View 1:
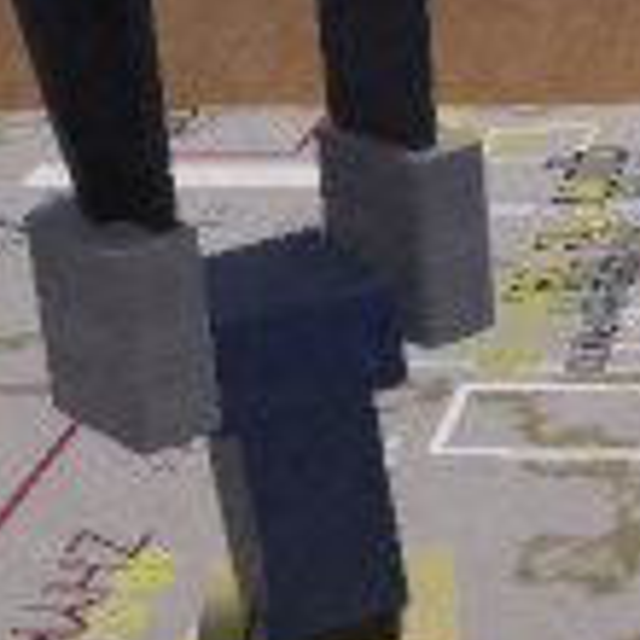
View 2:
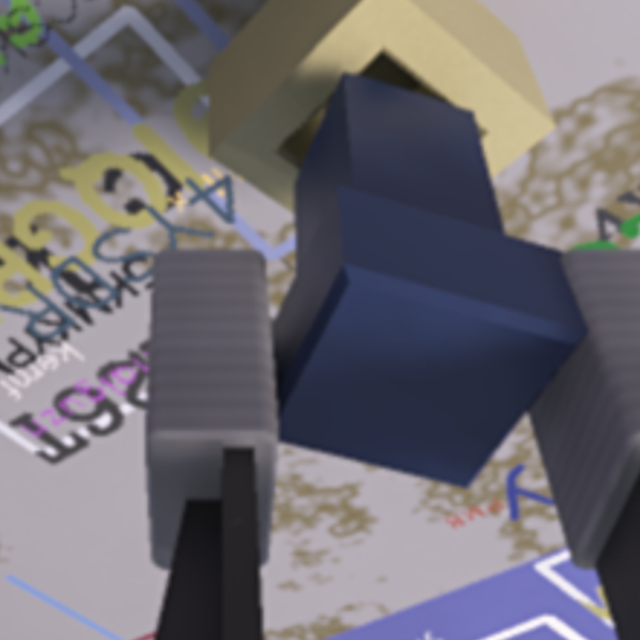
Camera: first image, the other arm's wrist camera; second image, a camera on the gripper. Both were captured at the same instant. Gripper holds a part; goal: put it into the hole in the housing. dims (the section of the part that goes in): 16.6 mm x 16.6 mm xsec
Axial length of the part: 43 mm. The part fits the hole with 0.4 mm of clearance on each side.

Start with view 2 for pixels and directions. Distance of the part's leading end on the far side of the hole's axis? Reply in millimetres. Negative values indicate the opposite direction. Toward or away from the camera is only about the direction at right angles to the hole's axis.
-0.2

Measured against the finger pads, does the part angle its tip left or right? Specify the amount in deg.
3° right

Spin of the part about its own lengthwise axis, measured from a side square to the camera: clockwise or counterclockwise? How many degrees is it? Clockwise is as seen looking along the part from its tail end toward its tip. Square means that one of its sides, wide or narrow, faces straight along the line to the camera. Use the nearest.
30° clockwise

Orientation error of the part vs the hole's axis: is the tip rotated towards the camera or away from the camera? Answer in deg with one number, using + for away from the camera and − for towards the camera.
3

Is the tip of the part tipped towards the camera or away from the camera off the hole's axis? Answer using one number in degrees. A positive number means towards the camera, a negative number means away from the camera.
-3

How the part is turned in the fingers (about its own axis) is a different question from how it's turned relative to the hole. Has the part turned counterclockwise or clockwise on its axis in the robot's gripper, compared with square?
Clockwise

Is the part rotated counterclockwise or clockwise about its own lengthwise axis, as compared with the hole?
Counterclockwise

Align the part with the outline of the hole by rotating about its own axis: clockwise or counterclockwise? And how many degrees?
22° clockwise

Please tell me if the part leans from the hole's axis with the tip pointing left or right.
Right

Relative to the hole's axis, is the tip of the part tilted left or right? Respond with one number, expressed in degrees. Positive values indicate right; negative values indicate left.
2

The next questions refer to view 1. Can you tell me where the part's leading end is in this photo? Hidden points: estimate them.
[323, 604]

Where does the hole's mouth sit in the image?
[326, 610]

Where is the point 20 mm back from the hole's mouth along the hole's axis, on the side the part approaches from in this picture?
[309, 461]

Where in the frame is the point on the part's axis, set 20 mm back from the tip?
[295, 455]

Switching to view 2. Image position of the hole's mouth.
[380, 141]

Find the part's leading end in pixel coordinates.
[380, 144]

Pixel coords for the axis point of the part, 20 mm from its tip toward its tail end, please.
[393, 243]

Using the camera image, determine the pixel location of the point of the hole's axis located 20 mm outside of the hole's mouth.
[401, 246]

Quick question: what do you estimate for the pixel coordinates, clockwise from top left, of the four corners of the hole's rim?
[281, 150], [382, 53], [480, 133], [378, 219]

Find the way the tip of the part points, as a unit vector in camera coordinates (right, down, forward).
[0.06, -0.68, 0.73]

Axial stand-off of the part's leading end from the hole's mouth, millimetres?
0.8 mm

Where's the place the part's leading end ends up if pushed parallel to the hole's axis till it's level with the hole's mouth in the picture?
[379, 140]

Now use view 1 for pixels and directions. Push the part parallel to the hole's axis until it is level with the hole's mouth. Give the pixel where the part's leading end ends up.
[324, 610]
